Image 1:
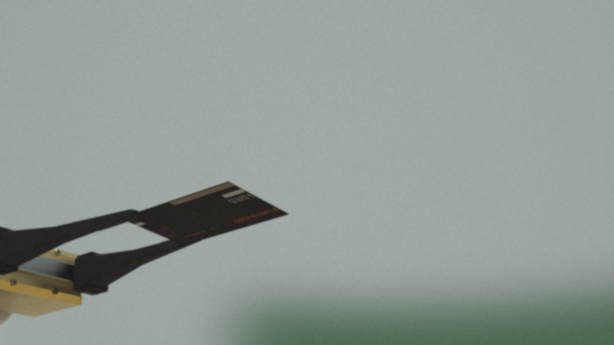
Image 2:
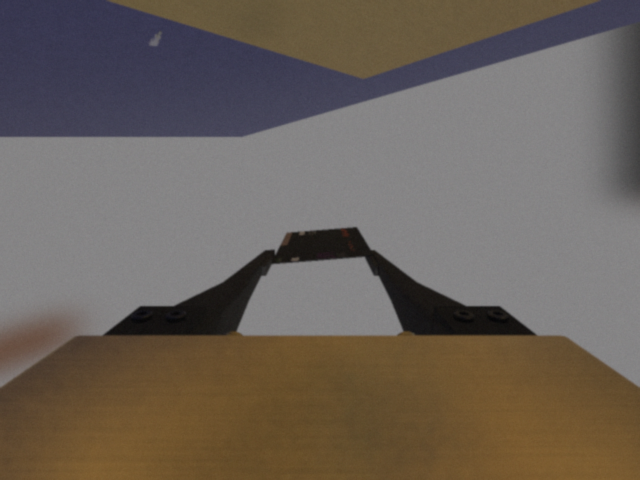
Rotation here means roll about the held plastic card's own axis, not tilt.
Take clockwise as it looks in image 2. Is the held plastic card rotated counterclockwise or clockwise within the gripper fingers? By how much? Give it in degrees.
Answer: Counterclockwise, 5°
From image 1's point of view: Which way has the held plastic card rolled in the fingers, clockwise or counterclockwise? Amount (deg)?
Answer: Clockwise, 5°
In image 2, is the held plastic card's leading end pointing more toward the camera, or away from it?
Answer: Away
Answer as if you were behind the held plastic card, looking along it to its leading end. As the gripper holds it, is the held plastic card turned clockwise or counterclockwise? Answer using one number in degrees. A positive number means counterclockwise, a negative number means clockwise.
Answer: 5
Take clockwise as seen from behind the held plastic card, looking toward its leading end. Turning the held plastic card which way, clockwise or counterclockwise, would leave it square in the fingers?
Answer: Clockwise
